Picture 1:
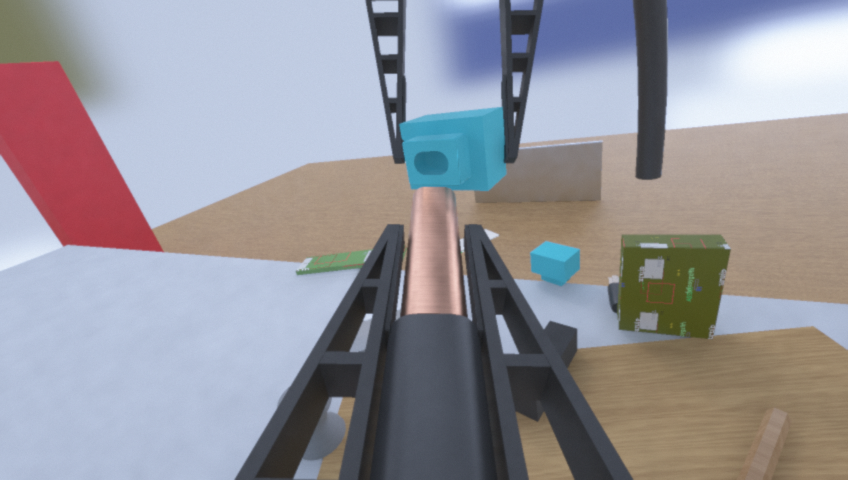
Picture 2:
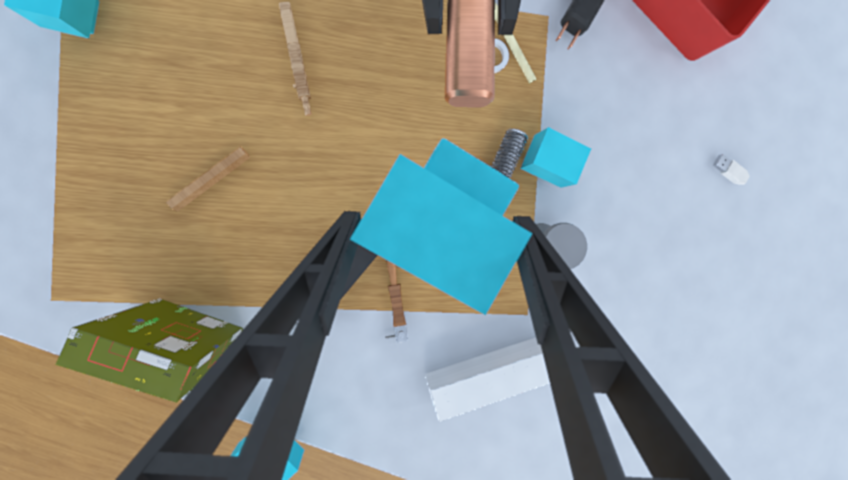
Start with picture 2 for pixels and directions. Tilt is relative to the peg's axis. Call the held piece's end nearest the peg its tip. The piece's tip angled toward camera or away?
toward
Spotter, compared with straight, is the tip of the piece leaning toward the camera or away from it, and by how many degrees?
Toward the camera, 2°
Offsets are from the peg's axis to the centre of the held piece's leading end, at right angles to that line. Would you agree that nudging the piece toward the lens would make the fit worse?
Yes
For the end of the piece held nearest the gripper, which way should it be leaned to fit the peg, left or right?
right
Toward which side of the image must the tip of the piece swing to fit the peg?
Left
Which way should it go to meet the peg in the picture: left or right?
Left
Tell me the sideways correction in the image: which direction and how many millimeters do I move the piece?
Left, 1.8 mm
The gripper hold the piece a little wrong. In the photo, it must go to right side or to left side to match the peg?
Left side
